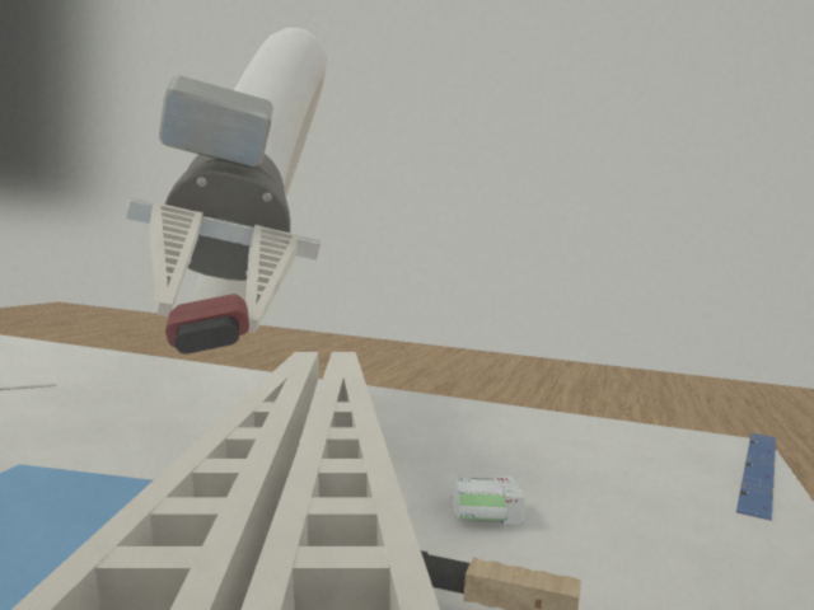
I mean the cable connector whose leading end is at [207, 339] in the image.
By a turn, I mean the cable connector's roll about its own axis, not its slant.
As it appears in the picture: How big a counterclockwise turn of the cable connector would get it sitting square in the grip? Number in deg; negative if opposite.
-24

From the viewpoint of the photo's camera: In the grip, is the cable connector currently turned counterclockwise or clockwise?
Counterclockwise

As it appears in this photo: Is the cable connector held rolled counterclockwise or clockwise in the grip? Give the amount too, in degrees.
Counterclockwise, 24°

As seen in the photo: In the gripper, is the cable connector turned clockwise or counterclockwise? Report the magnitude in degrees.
Counterclockwise, 24°
